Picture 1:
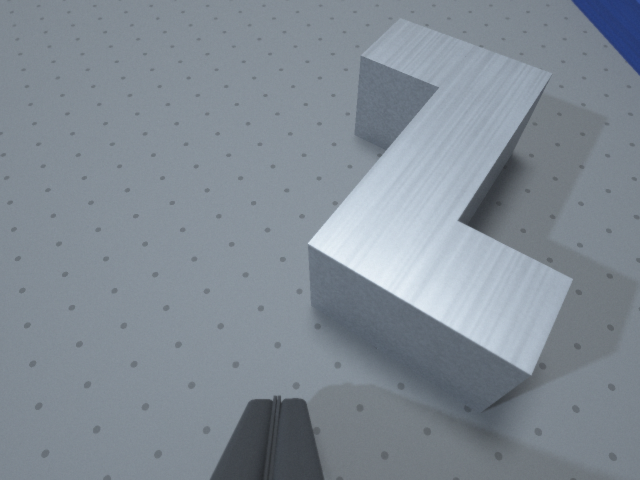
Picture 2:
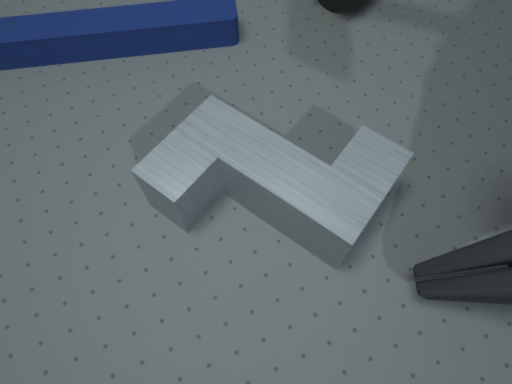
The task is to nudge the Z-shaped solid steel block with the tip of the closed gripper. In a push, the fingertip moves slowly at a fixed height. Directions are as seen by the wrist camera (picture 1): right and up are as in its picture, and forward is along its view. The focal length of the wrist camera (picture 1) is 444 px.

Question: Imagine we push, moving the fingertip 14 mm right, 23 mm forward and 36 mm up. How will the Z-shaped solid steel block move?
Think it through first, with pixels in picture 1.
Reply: The push goes from [278, 412] to [334, 258].
In picture 1, it goes mostly up.
The center of mass is at [434, 187]. Projected to the push's height, it's at [429, 200].
The push's line passes left of the center of mass.
Pushing up, left of the center of mass, turns it clockwise.
Answer: It slides, and turns clockwise by about 5° (seen from above).

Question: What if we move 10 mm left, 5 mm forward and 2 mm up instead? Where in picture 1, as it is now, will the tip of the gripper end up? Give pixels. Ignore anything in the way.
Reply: [241, 397]
